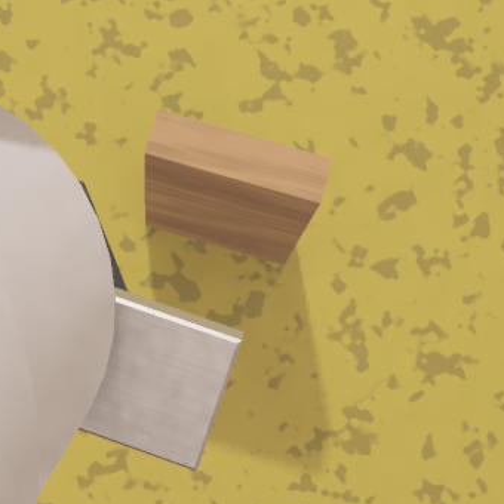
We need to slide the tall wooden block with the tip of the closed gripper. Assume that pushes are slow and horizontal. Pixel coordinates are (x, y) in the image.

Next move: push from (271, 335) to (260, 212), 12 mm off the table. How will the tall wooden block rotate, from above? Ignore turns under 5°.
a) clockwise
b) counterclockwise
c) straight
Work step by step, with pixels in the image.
In the image, it goes mostly up.
The center of mass is at (227, 195). Projected to the push's height, it's at (221, 219).
The push's line passes right of the center of mass.
Pushing up, right of the center of mass, turns it counterclockwise.
Answer: b
